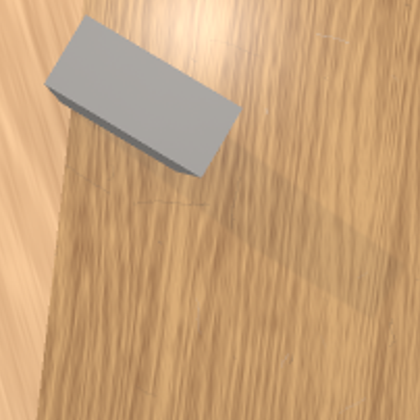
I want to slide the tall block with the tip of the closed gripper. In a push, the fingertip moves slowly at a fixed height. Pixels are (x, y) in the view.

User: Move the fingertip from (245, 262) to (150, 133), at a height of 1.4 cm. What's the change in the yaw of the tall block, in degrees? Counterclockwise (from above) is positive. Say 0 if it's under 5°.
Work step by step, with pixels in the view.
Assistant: In the view, it goes mostly up.
The center of mass is at (137, 104). Projected to the push's height, it's at (134, 109).
The push's line passes through the center of mass.
Pushing up, through the center of mass, slides it with almost no turn.
Answer: 0
